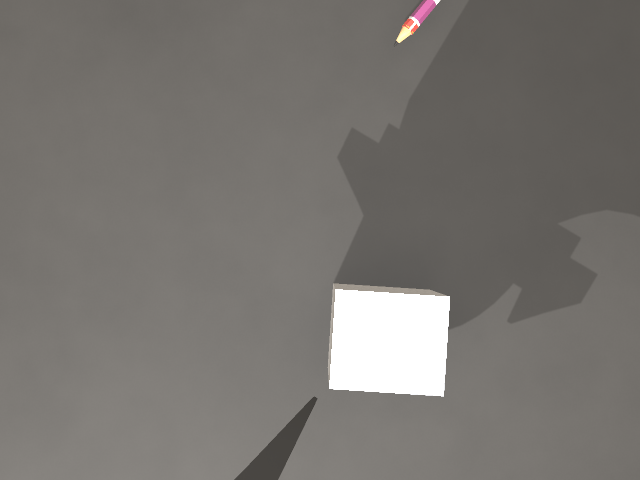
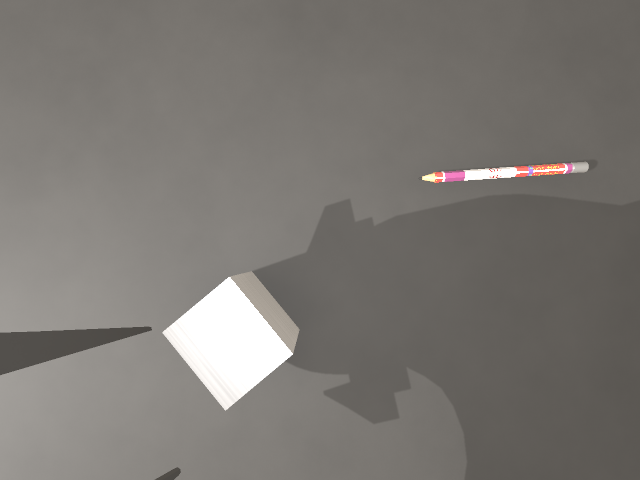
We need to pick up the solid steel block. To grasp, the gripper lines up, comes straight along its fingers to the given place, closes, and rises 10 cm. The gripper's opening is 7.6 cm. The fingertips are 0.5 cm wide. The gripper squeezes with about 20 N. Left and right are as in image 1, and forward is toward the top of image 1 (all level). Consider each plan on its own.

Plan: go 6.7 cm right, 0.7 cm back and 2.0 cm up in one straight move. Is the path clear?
Yes.

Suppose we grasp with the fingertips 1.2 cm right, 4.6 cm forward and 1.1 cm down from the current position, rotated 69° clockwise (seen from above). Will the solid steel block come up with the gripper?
Yes
